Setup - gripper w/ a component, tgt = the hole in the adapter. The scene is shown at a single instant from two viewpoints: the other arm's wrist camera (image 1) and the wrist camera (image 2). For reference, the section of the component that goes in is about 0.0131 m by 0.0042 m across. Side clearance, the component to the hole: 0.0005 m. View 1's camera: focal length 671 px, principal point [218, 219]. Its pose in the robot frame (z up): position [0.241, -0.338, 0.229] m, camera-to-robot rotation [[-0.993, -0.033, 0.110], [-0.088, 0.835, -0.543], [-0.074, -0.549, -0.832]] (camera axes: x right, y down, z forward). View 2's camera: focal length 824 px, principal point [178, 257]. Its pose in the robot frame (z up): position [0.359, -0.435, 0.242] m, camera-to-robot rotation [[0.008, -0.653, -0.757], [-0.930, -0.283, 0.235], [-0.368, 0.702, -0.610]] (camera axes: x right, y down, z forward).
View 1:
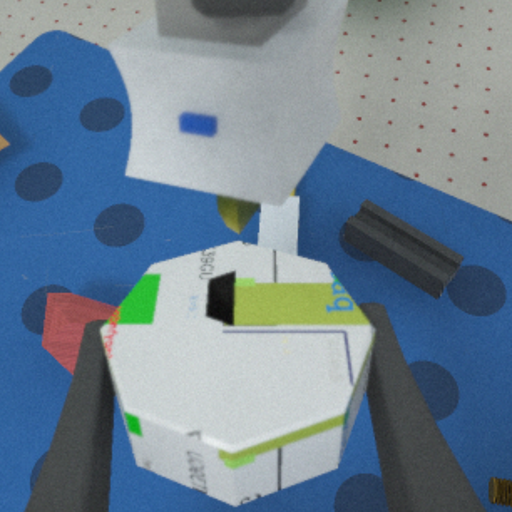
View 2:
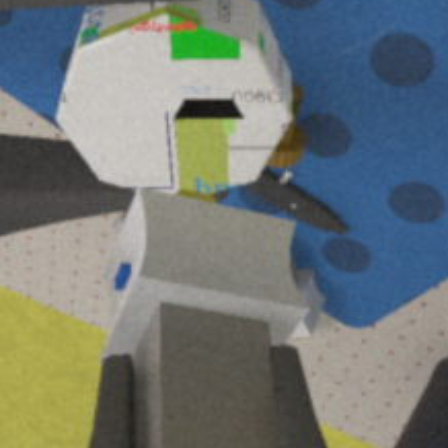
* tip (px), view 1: [242, 218]
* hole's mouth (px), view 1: [220, 297]
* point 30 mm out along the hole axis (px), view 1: [211, 160]
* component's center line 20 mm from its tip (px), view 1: [238, 104]
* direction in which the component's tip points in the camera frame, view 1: [0.04, 0.83, 0.56]
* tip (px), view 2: [193, 196]
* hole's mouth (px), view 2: [208, 109]
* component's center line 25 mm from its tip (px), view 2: [198, 301]
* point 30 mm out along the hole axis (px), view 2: [202, 217]
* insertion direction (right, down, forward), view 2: [0.06, -0.75, 0.66]
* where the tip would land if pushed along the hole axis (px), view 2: [198, 126]
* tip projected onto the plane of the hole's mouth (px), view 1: [245, 306]

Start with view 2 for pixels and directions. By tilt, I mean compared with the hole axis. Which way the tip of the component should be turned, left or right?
It should be turned to the right.

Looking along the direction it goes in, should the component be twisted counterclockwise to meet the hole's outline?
Yes.

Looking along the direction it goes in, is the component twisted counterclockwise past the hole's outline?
No.

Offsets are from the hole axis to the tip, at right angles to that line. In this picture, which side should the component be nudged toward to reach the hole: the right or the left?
It should be nudged toward the right.

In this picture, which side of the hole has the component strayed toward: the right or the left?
It has strayed toward the left.

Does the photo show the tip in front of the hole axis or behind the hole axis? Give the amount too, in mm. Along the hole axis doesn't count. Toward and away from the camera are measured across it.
behind, 4.7 mm

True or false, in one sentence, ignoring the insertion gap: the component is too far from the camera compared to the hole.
True, it is too far from the camera.
